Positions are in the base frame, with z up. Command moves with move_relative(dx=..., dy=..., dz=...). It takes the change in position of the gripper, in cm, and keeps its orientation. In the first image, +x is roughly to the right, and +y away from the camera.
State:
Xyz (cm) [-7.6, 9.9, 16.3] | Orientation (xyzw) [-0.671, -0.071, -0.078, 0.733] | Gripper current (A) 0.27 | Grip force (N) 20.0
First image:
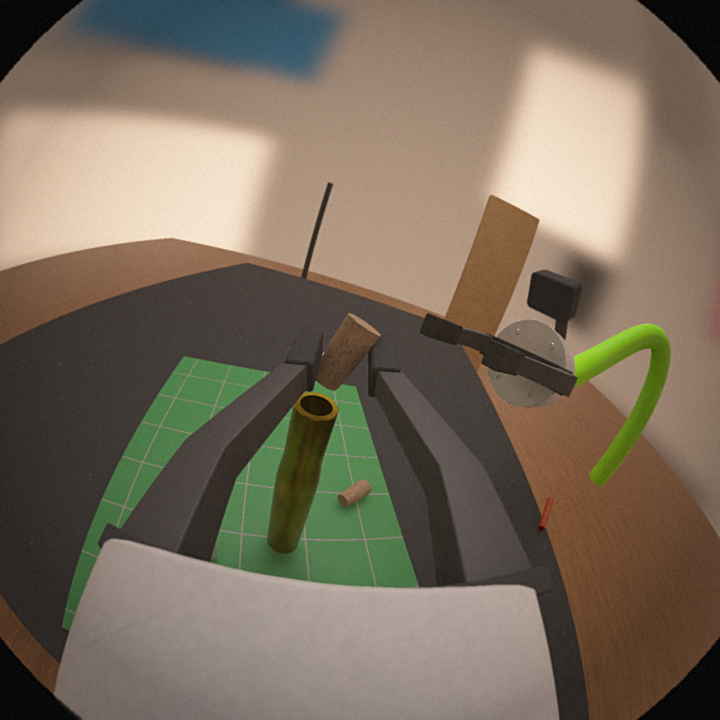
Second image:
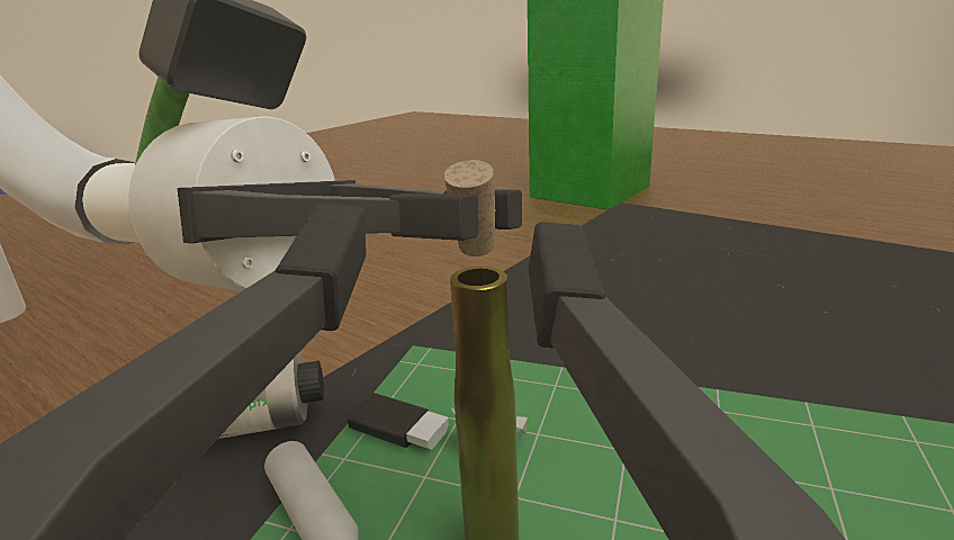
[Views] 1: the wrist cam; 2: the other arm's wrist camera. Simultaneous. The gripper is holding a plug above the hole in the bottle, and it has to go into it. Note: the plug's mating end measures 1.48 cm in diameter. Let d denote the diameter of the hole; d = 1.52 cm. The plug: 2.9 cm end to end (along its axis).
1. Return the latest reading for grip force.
20.0 N

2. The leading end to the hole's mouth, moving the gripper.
move_relative(dx=-0.1, dy=-0.1, dz=-1.3)
